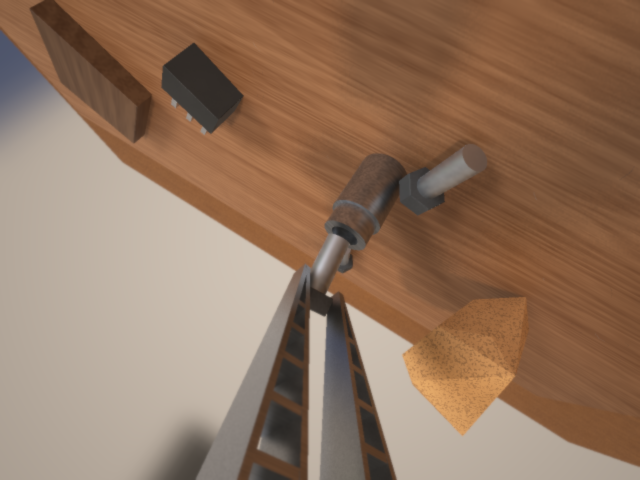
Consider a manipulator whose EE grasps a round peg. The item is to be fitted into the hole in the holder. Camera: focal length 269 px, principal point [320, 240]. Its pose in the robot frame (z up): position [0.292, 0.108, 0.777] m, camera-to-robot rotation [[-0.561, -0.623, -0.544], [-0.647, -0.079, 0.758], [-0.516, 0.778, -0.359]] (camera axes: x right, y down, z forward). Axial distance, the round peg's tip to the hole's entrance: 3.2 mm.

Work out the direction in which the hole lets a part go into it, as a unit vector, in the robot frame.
[0.00, 0.00, -1.00]
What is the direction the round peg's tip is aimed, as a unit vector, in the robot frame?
[0.18, -0.05, -0.98]
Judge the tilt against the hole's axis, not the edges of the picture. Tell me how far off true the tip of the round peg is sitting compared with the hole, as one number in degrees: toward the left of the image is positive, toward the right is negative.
6°
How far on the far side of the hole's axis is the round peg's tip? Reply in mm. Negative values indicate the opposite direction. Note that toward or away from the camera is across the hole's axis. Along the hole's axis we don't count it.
0
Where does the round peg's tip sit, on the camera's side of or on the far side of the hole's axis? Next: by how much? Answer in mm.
0 mm
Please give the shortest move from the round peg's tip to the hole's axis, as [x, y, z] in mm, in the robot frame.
[-1.0, -1.2, 0.0]
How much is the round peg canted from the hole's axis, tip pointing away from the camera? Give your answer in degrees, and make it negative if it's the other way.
-9
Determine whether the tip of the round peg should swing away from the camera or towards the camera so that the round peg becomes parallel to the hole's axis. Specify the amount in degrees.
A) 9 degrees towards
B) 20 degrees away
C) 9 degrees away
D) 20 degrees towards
C
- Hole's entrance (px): [344, 236]
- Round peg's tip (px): [338, 239]
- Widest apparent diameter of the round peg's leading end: 24 px
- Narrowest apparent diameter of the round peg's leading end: 6 px
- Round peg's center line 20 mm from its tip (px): [322, 273]
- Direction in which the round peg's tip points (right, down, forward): [0.44, -0.87, 0.22]
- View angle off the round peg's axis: 76 degrees
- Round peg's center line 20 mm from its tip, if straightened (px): [319, 270]
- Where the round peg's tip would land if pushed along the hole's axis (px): [341, 234]
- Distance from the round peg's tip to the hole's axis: 2 mm
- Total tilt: 11 degrees
